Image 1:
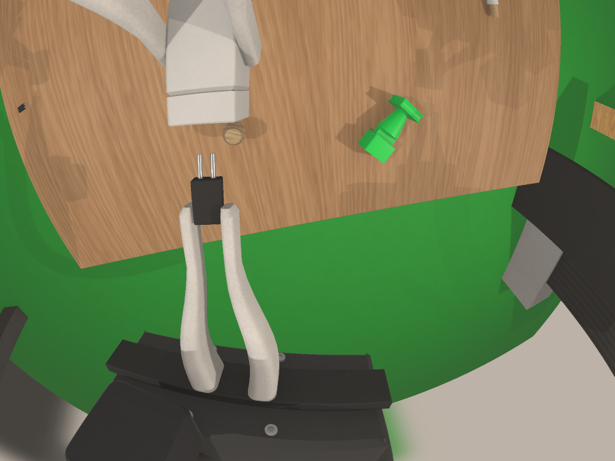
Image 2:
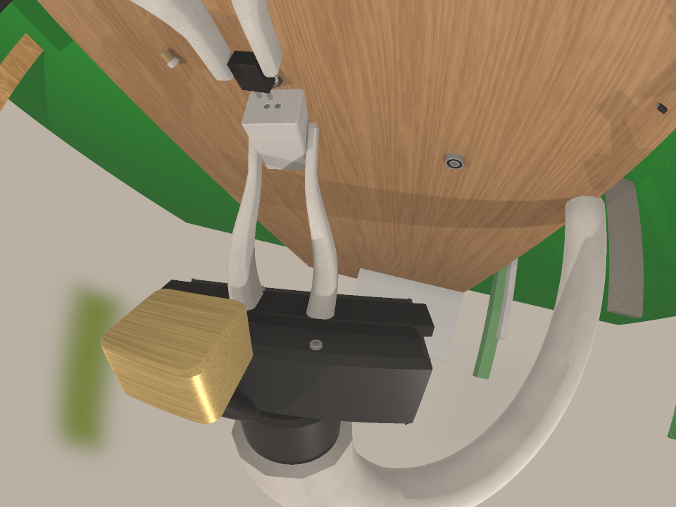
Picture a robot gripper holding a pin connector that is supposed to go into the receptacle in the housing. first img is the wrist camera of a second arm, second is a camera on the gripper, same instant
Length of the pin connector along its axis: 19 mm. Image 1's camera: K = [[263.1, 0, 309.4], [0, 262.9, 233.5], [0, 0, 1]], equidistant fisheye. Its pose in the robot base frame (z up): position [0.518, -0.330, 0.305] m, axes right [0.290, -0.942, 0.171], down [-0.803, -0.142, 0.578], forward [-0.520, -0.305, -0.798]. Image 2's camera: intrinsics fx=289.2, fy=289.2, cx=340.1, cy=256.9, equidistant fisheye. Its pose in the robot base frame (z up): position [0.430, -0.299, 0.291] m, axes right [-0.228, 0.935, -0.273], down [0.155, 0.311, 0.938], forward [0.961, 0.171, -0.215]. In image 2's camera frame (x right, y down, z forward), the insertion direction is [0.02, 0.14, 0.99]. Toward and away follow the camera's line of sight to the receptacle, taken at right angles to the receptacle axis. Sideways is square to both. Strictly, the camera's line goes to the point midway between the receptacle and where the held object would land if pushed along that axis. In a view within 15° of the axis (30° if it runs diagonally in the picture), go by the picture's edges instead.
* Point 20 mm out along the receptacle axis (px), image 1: (215, 192)
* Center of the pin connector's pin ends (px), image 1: (206, 153)
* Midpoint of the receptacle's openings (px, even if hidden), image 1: (210, 120)
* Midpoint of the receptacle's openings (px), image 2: (272, 105)

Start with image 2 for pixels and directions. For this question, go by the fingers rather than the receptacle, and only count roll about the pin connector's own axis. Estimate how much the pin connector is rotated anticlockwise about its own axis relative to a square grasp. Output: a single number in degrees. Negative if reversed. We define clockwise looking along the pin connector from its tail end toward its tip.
-12
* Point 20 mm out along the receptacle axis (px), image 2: (255, 61)
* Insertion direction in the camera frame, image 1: [0.05, -0.86, -0.50]
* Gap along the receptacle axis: 8 mm

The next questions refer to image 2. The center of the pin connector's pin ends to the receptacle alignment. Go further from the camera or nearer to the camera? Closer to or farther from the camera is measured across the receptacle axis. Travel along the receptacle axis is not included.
Further

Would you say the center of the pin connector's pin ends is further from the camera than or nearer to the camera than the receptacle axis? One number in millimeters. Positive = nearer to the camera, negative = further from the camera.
3
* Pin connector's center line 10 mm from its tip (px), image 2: (255, 77)
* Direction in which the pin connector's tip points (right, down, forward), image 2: [0.03, 0.01, 1.00]
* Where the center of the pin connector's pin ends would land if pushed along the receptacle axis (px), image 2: (271, 113)
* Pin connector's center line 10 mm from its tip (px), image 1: (207, 191)

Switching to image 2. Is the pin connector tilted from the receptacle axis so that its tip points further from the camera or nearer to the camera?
Further
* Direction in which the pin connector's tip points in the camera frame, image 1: [0.05, -0.92, -0.39]
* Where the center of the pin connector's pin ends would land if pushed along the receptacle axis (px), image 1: (204, 122)
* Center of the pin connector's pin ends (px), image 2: (265, 97)

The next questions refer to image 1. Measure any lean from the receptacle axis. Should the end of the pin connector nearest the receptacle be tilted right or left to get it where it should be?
left

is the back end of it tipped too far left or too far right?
left

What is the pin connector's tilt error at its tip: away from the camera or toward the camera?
The tip is off by 7° away from the camera.

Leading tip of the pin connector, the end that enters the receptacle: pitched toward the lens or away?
Away
